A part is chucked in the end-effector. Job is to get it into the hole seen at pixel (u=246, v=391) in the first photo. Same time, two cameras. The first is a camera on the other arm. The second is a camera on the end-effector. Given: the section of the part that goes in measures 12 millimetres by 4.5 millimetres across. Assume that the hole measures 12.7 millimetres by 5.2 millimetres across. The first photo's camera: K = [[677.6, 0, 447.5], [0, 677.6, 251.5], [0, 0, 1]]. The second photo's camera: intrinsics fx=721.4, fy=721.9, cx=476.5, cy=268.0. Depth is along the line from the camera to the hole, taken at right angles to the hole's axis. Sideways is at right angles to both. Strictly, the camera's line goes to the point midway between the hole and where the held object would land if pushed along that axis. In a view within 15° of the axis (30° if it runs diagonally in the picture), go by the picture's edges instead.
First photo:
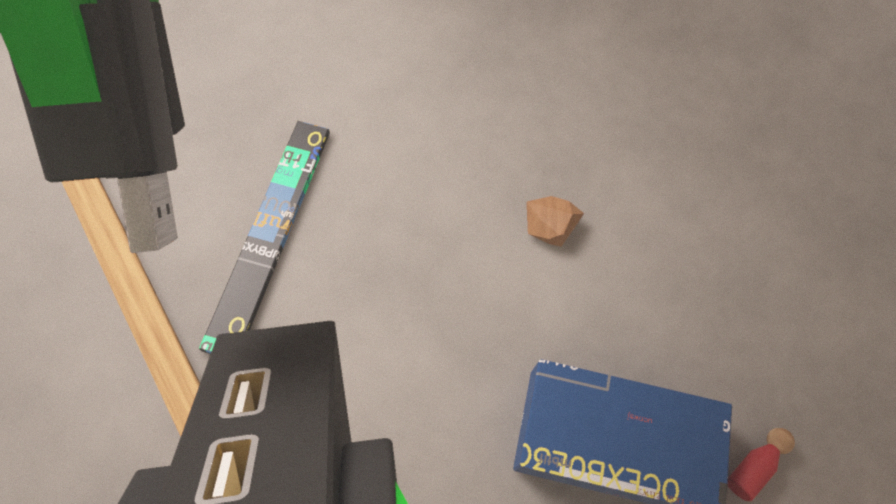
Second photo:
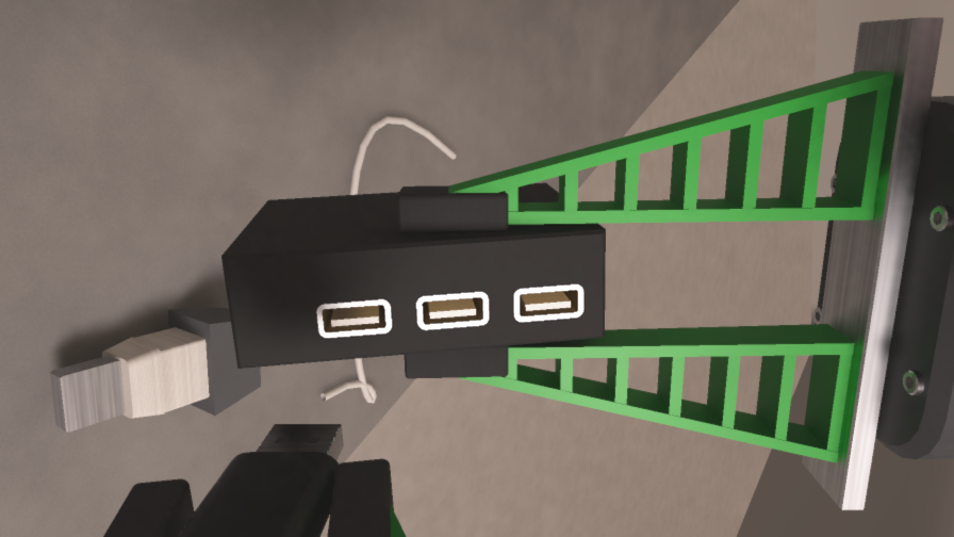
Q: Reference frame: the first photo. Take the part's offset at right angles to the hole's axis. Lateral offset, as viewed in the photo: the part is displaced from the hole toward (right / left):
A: Left

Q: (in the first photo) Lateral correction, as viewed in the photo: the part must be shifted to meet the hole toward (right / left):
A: Right

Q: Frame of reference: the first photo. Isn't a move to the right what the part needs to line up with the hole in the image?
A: Yes

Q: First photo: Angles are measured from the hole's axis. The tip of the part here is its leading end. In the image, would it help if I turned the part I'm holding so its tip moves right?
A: Yes

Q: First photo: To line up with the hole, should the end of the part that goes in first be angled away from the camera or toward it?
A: away

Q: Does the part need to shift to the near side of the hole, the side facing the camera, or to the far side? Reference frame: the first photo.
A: near

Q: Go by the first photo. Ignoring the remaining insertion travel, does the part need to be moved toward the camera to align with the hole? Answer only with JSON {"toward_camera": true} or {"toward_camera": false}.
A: {"toward_camera": true}
